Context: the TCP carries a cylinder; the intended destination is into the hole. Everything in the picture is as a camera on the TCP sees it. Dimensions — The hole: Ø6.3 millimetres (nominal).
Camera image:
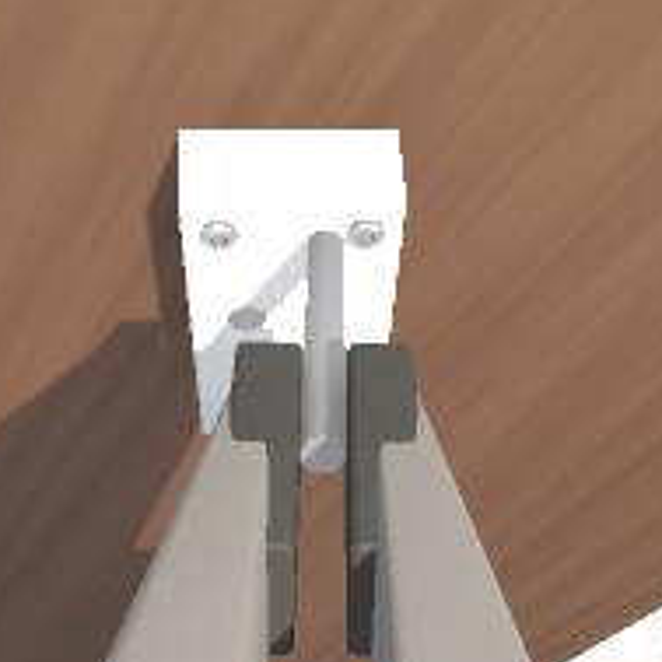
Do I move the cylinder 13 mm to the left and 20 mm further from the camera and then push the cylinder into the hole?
Not yet. Tilt the cylinder's tail end 3.2 degrees to the right and 19.7 degrees further from the camera, pivoting on its tip. Then make that move, and push it straight in.

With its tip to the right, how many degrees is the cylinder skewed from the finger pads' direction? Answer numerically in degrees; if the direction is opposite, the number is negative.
0.0
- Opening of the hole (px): (246, 318)
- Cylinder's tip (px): (326, 244)
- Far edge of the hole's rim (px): (247, 330)
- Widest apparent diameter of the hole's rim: 39 px
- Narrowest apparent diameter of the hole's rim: 23 px
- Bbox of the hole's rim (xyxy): [227, 306, 266, 330]
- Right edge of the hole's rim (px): (266, 318)
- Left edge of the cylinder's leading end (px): (308, 244)
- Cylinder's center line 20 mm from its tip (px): (325, 318)
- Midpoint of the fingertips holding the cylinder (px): (324, 393)
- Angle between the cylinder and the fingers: 0.0 degrees
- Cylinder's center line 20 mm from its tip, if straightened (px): (333, 355)
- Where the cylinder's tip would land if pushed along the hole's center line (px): (325, 231)
